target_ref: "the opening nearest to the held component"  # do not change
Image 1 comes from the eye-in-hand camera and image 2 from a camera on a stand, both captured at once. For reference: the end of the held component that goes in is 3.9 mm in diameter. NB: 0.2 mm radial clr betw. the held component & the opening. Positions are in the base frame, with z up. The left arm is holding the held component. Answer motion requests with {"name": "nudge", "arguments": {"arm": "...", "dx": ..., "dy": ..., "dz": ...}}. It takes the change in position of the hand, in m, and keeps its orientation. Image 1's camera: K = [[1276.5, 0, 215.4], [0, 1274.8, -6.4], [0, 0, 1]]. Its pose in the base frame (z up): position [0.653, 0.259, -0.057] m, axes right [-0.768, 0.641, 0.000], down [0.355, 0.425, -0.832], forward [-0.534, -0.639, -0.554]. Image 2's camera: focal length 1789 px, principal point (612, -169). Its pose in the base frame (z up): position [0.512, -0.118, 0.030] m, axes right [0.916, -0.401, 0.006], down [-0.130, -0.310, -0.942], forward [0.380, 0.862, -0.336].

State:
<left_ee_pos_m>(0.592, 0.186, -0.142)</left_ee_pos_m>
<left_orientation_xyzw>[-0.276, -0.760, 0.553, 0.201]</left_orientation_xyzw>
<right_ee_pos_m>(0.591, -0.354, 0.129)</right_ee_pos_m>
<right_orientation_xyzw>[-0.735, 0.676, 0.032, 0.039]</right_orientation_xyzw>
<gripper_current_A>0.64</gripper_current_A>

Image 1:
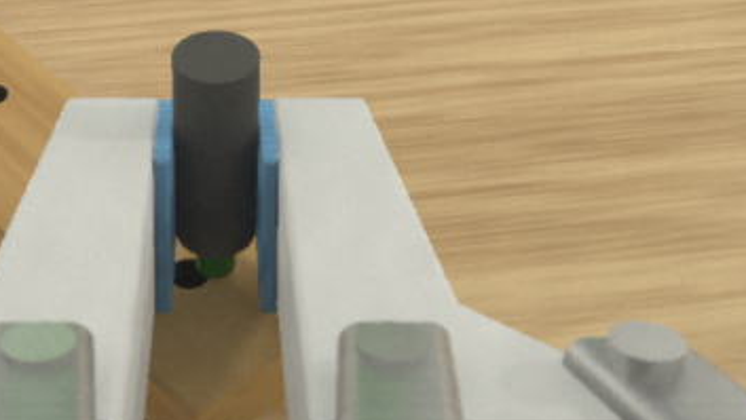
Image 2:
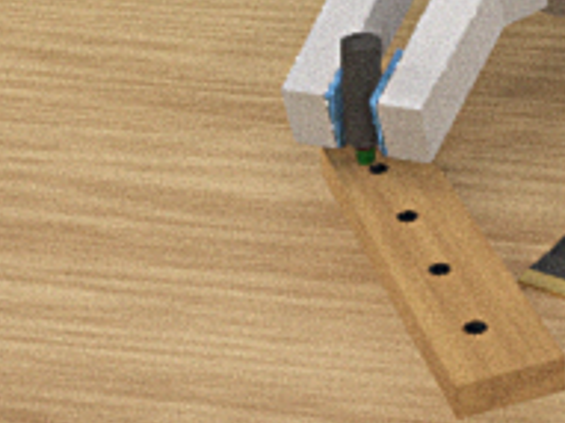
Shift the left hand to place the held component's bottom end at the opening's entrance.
{"name": "nudge", "arguments": {"arm": "left", "dx": 0.002, "dy": -0.002, "dz": -0.001}}
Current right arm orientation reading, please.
[-0.735, 0.676, 0.032, 0.039]
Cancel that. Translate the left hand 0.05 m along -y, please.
{"name": "nudge", "arguments": {"arm": "left", "dx": 0.000, "dy": -0.050, "dz": 0.000}}
